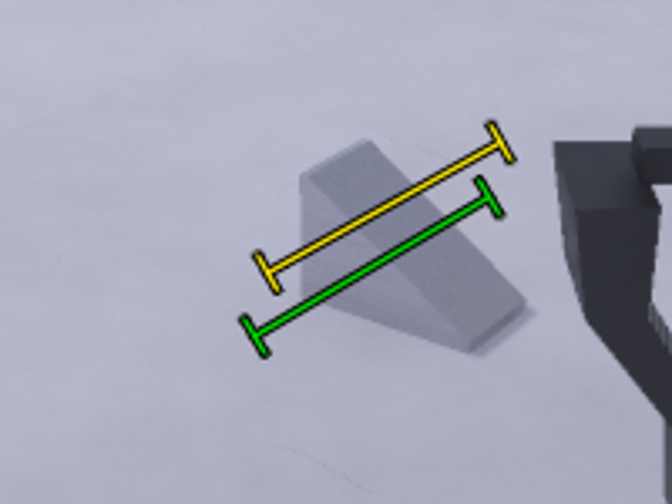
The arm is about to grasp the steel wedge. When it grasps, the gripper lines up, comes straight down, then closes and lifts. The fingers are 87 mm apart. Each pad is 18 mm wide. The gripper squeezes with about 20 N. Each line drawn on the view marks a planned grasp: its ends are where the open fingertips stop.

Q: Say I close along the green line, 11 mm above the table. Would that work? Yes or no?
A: Yes
